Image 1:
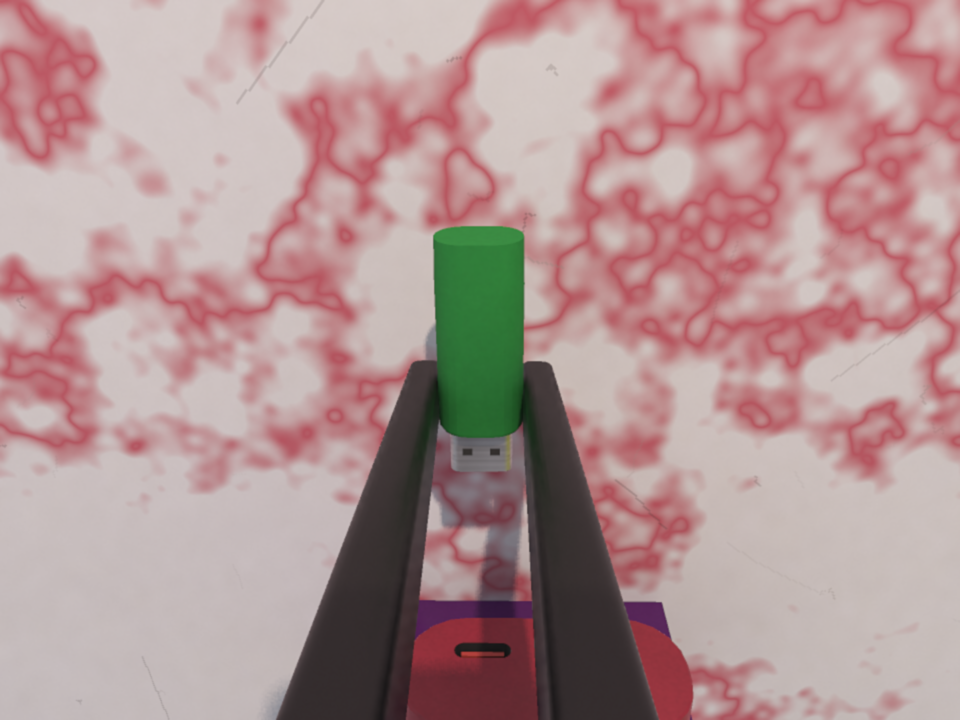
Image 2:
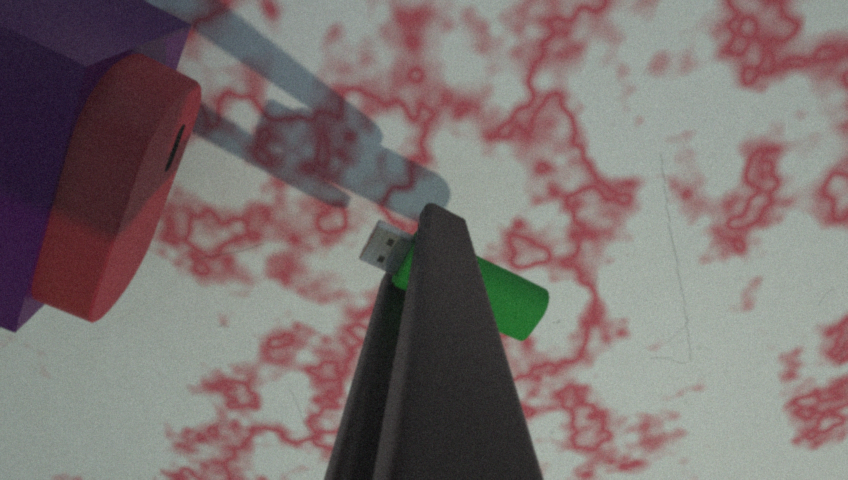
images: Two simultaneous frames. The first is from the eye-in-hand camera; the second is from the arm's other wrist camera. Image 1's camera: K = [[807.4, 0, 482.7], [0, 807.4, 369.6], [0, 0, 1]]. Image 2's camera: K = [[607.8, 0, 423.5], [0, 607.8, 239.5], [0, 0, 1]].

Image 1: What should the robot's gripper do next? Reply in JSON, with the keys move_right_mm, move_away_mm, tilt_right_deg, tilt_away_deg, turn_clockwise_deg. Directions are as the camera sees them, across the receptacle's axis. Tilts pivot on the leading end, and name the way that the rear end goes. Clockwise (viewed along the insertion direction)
{"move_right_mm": 0.0, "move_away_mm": 0.1, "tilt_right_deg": 0, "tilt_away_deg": 0, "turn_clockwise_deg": 0}
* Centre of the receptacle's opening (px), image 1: [482, 650]
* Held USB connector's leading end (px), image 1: [481, 467]
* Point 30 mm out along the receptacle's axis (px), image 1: [481, 492]
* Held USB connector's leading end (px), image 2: [368, 239]
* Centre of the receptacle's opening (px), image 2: [174, 148]
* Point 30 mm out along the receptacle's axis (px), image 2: [346, 228]
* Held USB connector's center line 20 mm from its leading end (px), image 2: [471, 286]
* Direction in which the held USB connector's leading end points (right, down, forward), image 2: [-0.89, -0.42, -0.20]
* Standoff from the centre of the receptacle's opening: 34.1 mm
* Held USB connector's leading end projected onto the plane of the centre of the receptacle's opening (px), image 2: [174, 148]
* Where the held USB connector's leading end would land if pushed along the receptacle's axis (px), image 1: [482, 650]
